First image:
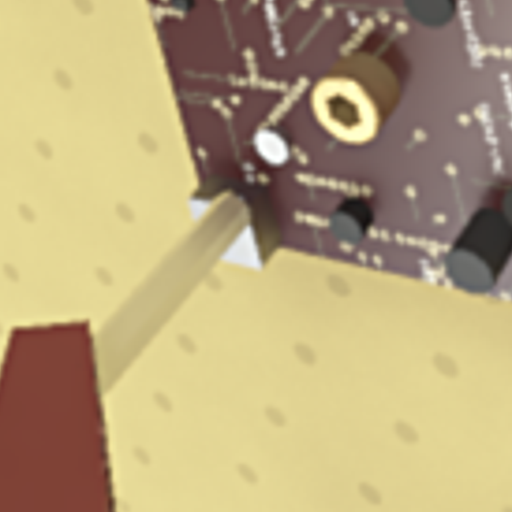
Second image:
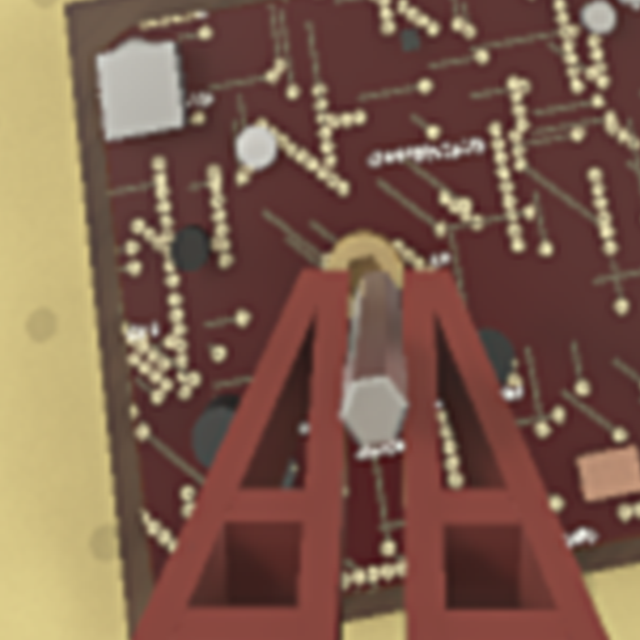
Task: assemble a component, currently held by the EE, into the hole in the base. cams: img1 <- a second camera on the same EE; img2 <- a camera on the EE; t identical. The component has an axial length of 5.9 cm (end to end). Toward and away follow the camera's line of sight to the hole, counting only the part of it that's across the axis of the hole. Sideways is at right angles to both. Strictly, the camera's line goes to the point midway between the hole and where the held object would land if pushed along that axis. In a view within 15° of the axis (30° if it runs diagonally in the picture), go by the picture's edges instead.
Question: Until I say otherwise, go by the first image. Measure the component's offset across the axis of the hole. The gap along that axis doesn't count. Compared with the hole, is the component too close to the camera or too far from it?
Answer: Too close

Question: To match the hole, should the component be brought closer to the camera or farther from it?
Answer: Farther

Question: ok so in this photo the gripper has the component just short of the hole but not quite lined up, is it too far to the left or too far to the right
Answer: too far to the left

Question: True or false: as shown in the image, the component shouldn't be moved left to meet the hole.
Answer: True
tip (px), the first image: (234, 208)
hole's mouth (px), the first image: (343, 111)
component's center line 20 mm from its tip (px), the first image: (136, 322)
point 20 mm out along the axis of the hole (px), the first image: (264, 203)
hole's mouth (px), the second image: (364, 278)
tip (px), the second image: (377, 292)
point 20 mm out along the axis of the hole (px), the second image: (360, 300)
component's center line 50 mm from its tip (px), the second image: (374, 387)
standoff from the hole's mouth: 24.2 mm
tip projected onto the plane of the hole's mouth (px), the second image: (379, 267)
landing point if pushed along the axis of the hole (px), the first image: (334, 96)

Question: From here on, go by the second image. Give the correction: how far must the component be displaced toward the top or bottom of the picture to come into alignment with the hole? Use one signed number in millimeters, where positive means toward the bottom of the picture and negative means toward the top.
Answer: +1.2 mm

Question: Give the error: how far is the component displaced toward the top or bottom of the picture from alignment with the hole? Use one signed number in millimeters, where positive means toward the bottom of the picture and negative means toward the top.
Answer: -1.2 mm
